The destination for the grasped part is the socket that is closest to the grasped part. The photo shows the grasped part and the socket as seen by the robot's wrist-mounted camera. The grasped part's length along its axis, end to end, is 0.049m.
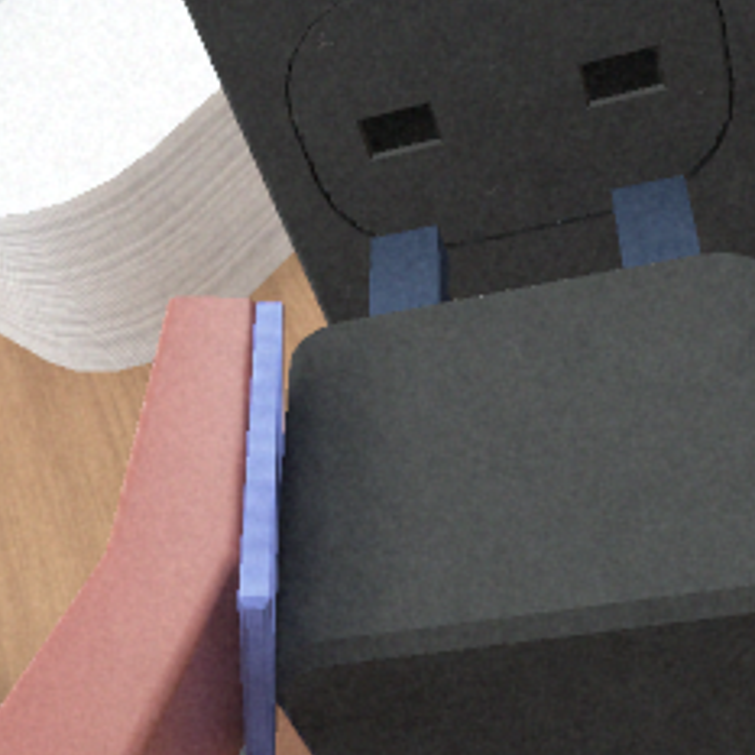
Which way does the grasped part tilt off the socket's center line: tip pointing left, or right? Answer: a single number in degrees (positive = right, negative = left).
2.0
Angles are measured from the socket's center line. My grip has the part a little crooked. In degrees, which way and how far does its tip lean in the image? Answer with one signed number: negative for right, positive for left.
-2.0°
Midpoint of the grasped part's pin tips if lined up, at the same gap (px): [523, 203]
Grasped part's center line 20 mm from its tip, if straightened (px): [550, 383]
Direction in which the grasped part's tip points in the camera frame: [0.05, -0.71, 0.70]
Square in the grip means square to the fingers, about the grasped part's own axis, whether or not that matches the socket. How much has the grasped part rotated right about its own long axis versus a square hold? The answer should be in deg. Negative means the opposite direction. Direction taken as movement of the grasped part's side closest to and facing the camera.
-18.5
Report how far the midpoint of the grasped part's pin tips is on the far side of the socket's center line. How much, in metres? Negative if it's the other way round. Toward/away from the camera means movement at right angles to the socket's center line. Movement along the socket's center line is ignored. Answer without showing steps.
0.0020
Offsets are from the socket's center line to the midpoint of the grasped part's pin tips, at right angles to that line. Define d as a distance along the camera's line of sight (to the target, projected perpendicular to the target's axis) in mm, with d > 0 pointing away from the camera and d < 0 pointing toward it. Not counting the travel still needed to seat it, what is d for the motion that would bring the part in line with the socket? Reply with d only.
-2.0
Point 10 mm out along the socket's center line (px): [518, 169]
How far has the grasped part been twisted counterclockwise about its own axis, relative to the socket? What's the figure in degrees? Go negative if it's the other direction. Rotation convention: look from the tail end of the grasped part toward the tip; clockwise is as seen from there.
0.0
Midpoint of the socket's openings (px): [509, 104]
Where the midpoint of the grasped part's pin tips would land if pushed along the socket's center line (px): [512, 120]
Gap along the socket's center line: 0.0148 m
